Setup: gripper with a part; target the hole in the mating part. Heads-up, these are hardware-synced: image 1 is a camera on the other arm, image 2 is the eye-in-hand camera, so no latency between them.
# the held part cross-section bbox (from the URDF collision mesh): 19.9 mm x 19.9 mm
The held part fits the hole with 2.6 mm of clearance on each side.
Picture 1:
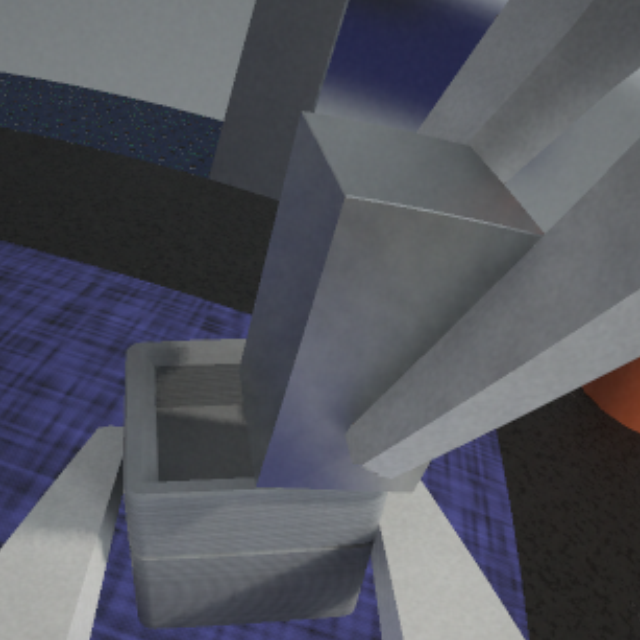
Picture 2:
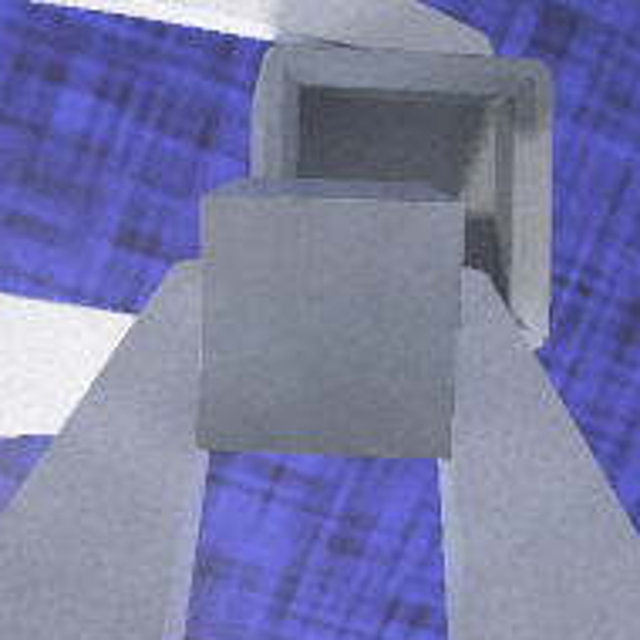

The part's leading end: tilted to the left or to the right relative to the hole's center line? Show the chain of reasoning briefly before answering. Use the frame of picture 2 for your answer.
Leading end at (330, 270)
30 mm back along its center line: (329, 315)
If it were straight, that would be at (371, 269)
The difference has a component of 41.2 px to the left
At about 12.08 px/mm, that's 41.2 / 12.08 = 3.4 mm
Its rear end leans asin(3.4 / 30) = 7° that way, so its leading end points to the right
So: right

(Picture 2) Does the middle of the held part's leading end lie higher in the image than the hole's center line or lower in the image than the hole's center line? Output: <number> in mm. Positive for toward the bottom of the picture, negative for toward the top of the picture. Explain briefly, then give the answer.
Leading end at (330, 270), hole at (409, 197)
Gap along the axis ≈ 2.5 mm
Pushed straight in, it lands at (328, 270)
Its miss has a component of 74.3 px toward the bottom of the picture
Scale that way ≈ 8.95 px/mm
Offset = 74.3 / 8.95 = 8.3 mm
So: 8.3

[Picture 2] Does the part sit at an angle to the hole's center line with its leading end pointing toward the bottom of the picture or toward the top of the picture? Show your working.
Leading end at (330, 270)
30 mm back along its center line: (329, 315)
If it were straight, that would be at (371, 269)
The difference has a component of 46.0 px toward the bottom of the picture
At about 12.19 px/mm, that's 46.0 / 12.19 = 3.8 mm
Its rear end leans asin(3.8 / 30) = 7° that way, so its leading end points toward the top of the picture
So: up
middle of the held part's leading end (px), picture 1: (322, 429)
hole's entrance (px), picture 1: (246, 403)
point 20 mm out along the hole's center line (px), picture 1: (254, 273)
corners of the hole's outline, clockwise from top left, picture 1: (154, 355), (317, 351), (356, 461), (157, 470)
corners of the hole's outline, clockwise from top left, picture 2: (300, 81), (518, 93), (514, 312), (295, 306)
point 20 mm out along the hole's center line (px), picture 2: (447, 182)
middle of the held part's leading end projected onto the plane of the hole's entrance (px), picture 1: (320, 444)

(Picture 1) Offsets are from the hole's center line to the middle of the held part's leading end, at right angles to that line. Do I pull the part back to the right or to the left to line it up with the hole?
left

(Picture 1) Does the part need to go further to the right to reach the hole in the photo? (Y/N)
N
